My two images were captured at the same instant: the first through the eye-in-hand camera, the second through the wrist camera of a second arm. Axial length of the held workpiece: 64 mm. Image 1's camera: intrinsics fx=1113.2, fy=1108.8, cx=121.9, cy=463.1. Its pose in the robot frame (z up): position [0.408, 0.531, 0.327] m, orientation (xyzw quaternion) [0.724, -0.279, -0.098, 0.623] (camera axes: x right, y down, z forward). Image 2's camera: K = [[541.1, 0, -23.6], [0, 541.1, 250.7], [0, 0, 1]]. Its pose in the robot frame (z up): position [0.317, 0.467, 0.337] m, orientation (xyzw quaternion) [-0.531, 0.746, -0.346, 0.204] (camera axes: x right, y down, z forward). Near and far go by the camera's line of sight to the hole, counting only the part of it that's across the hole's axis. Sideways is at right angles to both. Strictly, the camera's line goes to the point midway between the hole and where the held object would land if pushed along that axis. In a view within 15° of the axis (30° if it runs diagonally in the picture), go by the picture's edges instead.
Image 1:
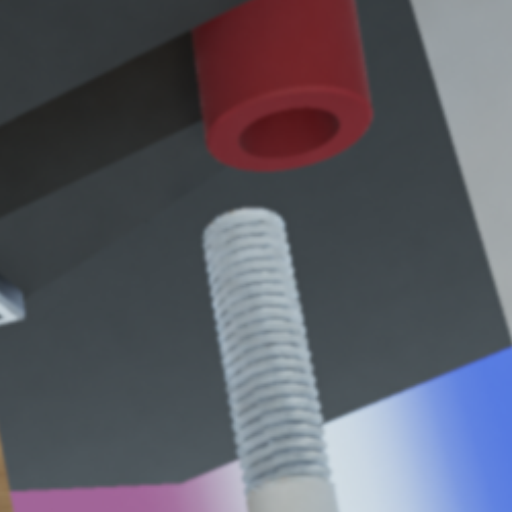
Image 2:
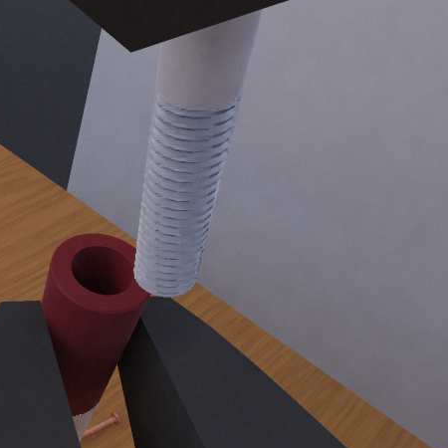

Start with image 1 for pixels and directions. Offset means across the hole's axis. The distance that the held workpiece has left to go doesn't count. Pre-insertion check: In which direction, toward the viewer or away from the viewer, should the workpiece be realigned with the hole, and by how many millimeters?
Toward the viewer, 7.6 mm
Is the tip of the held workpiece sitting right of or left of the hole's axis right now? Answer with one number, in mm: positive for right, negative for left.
-6.8
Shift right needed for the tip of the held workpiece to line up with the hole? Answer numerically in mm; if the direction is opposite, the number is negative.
6.8
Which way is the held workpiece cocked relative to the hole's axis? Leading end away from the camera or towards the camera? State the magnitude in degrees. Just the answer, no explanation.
10.0 degrees away
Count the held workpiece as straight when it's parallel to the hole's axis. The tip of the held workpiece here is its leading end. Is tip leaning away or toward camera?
away
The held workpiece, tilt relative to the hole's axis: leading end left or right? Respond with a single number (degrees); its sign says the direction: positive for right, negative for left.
-2.5
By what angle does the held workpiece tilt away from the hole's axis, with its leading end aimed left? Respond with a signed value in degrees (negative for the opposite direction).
2.5
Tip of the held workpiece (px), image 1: x=242, y=230
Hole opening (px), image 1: x=288, y=134
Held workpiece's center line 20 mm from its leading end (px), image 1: x=269, y=378
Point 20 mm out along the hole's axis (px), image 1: x=312, y=299
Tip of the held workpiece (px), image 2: x=164, y=275
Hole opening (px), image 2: x=102, y=269
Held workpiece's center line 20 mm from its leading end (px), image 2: x=181, y=179
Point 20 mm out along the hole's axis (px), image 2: x=131, y=187
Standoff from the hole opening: 7.4 mm
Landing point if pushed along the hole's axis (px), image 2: x=151, y=302
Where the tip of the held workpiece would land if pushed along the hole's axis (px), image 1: x=235, y=173
